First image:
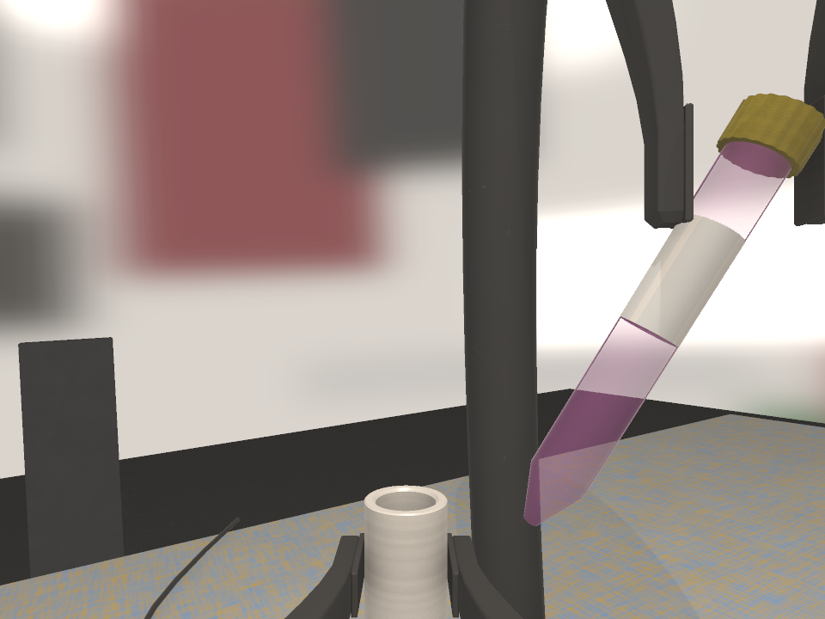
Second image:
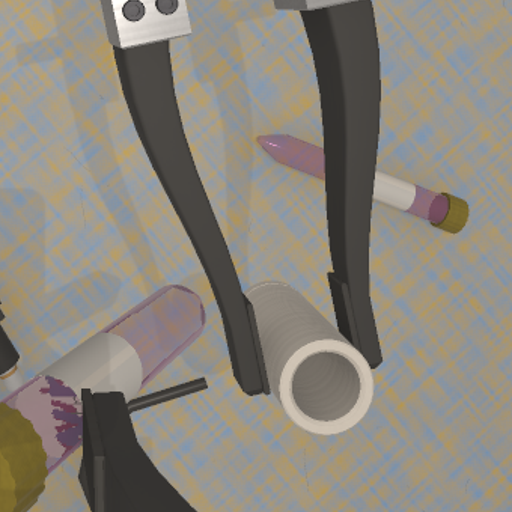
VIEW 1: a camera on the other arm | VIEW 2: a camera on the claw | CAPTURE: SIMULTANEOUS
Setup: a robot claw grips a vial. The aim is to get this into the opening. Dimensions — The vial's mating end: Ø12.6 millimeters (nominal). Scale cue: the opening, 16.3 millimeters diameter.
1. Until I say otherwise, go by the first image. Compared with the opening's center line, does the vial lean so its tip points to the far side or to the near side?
far side

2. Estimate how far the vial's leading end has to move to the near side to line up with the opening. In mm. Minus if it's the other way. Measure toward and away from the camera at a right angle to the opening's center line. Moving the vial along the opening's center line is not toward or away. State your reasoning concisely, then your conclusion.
The first image: tip at [530, 521], opening at [405, 498]
The second image: tip at [194, 300], opening at [327, 388]
Let g be the gap along the axis, d the offset away from the first image's camera, and s the offset to the right in the first image
s ≈ 29.7 mm
In the first image it looks -4.7 mm out along the axis: 0.94 g + 0.33 d - 0.03 s = -4.7
In the second image it looks -30.9 mm out along the axis: 0.48 g + 0.73 d - 0.48 s = -30.9
Solving: g = 5.1 mm, d = -26.2 mm
=> -26.2

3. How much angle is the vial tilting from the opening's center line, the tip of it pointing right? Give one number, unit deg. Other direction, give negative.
-30

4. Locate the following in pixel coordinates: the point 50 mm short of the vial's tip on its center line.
[654, 321]

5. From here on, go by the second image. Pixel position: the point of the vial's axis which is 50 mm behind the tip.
[104, 372]

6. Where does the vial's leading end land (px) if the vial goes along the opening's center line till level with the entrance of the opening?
[190, 293]

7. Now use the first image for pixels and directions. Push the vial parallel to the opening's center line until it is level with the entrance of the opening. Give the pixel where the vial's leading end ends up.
[530, 544]

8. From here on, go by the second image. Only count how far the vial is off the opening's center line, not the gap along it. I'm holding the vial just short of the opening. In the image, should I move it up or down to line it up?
down
